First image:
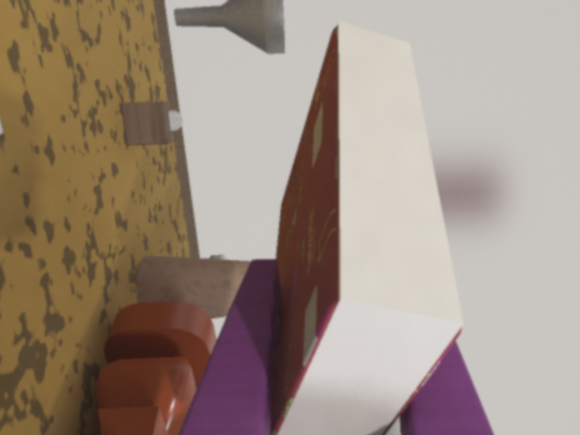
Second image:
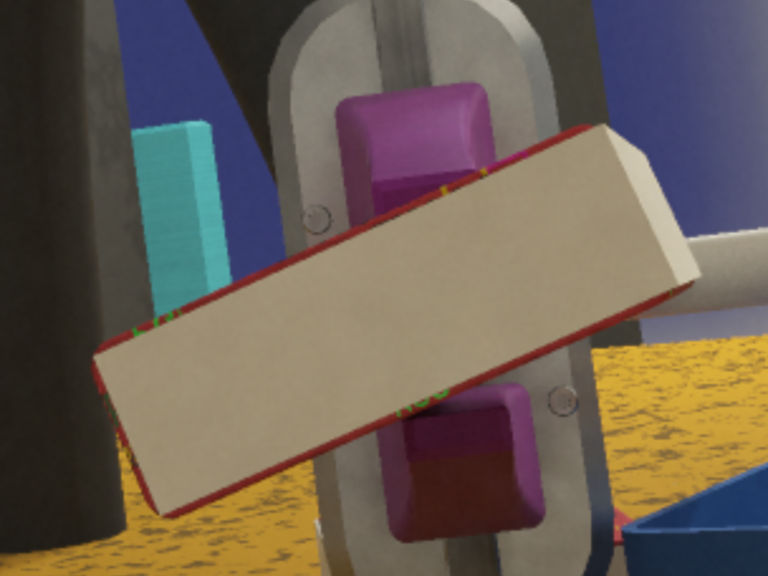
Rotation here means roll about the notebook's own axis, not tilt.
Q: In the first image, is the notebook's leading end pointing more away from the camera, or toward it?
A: away

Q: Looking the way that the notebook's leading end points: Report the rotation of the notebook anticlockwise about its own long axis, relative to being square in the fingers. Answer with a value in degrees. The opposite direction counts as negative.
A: -17
